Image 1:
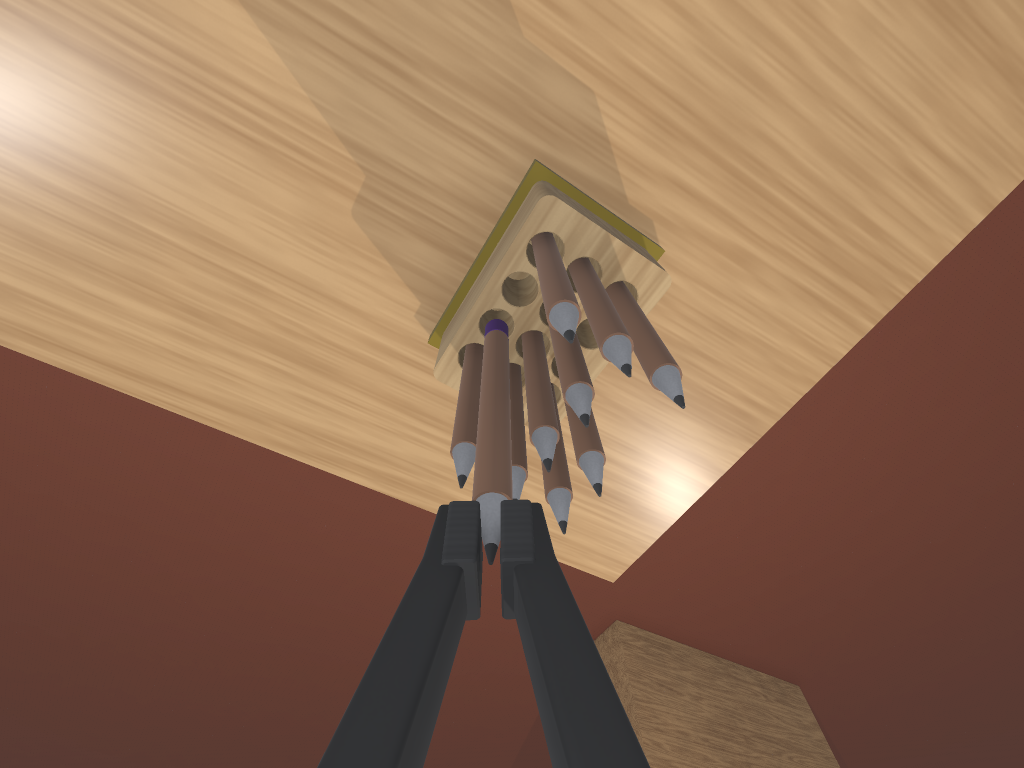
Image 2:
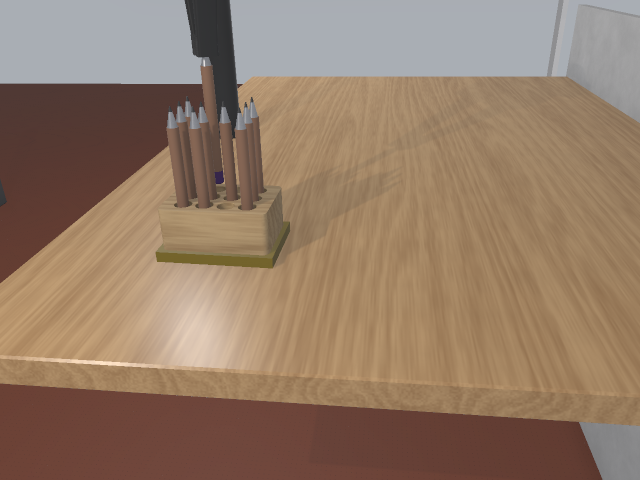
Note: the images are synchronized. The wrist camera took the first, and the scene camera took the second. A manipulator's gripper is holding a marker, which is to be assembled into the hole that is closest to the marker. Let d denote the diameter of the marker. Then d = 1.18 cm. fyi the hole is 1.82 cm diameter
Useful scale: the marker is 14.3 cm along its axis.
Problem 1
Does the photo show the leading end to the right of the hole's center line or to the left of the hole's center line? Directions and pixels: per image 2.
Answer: Right
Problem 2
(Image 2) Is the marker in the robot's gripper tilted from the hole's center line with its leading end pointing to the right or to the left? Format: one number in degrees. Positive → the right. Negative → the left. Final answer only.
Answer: 0
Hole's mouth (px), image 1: (496, 325)
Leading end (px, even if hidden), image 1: (496, 329)
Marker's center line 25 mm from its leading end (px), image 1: (496, 351)
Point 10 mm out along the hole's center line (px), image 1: (496, 333)
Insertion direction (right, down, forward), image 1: [-0.02, -0.50, 0.86]
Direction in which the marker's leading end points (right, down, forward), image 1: [-0.02, -0.50, 0.86]
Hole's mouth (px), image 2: (218, 189)
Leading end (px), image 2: (218, 182)
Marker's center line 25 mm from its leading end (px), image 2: (216, 160)
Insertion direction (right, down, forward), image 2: [0.02, 0.90, 0.45]
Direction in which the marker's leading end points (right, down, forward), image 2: [0.02, 0.90, 0.45]
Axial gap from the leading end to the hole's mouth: 7 mm
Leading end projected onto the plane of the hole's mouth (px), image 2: (219, 188)
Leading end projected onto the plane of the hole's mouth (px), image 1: (496, 323)
